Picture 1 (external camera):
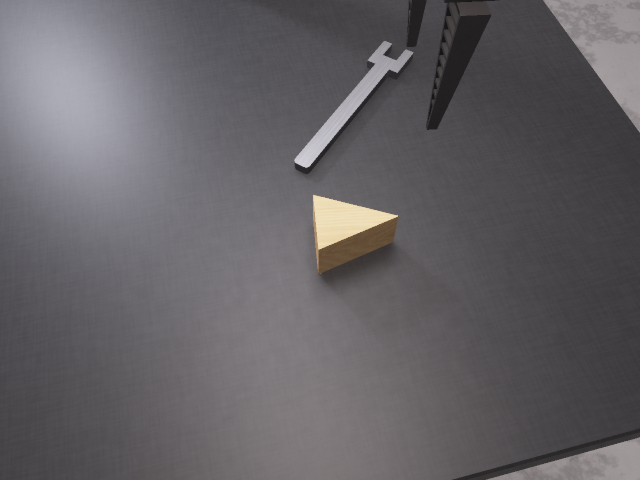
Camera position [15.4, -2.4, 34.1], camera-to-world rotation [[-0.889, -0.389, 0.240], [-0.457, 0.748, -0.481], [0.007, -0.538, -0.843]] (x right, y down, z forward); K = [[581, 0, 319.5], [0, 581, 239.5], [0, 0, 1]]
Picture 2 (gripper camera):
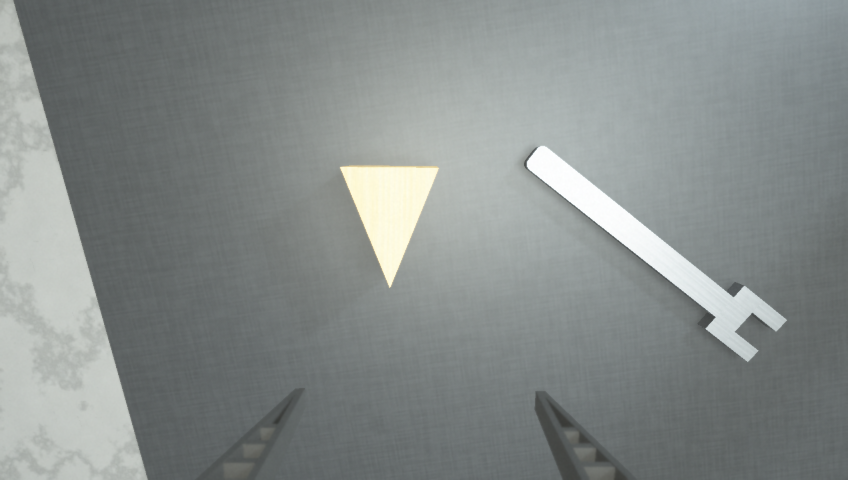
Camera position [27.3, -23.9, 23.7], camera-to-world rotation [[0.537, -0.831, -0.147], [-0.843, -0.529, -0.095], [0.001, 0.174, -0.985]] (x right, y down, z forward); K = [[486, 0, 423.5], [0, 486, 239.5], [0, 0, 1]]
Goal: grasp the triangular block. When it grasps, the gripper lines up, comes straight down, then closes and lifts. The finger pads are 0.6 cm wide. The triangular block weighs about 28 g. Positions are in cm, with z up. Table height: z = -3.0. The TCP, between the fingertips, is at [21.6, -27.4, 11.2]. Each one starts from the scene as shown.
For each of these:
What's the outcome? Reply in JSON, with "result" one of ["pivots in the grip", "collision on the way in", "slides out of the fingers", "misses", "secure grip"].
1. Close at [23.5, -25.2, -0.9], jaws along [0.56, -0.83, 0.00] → {"result": "secure grip"}
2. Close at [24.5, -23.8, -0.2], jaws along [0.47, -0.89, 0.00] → {"result": "secure grip"}
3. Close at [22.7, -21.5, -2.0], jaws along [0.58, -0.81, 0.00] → {"result": "collision on the way in"}
